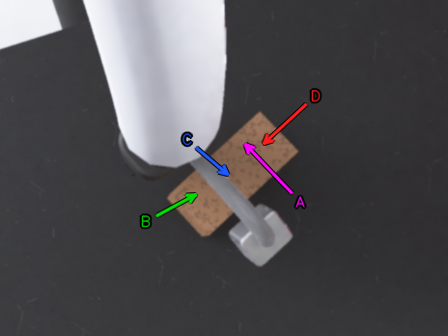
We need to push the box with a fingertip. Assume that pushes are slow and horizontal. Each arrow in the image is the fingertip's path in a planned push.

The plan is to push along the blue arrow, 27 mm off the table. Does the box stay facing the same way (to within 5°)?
Yes
